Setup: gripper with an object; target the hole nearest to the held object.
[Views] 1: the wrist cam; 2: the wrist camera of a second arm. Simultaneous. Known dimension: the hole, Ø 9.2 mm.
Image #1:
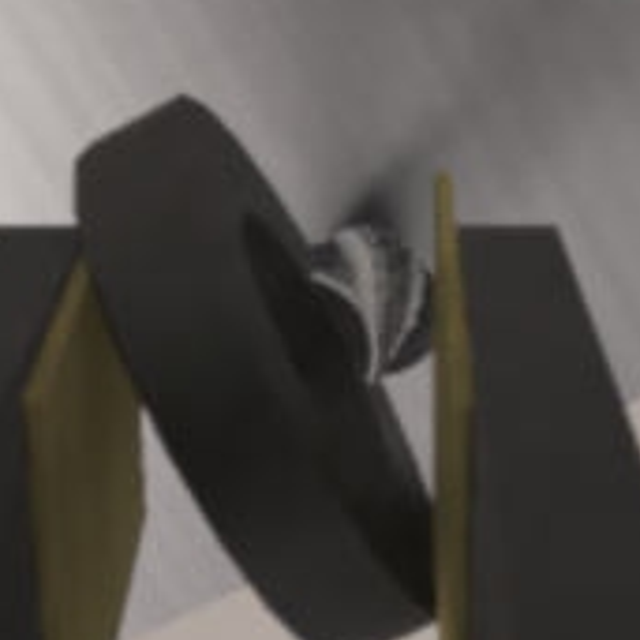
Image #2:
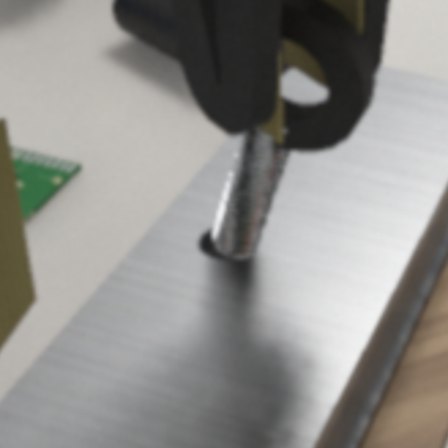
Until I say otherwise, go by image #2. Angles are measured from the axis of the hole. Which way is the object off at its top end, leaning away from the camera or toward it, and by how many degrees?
Toward the camera, 11°
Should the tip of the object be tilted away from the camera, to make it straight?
No
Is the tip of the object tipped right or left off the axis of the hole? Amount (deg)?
left, 13 degrees
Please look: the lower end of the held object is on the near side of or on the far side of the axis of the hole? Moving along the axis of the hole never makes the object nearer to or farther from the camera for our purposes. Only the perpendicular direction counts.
near side
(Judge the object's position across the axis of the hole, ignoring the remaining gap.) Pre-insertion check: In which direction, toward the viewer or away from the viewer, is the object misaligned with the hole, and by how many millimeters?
Toward the viewer, 2 mm
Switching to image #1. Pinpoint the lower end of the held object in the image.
(363, 287)
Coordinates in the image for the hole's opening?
(374, 313)
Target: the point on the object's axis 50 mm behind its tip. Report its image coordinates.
(228, 418)
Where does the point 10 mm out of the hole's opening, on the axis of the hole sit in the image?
(374, 379)
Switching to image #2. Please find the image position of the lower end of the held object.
(235, 241)
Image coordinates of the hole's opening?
(224, 242)
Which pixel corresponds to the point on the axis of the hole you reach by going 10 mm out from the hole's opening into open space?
(221, 196)
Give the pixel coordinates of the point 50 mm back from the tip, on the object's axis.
(307, 13)
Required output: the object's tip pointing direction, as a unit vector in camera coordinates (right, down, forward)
[-0.32, 0.66, 0.68]
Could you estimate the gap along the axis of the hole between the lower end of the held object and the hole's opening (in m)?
0.001 m
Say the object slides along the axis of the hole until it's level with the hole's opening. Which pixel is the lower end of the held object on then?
(236, 247)
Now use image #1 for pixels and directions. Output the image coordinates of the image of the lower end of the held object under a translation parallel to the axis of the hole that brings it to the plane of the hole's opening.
(363, 280)
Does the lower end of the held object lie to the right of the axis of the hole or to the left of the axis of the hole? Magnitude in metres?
left, 0.001 m
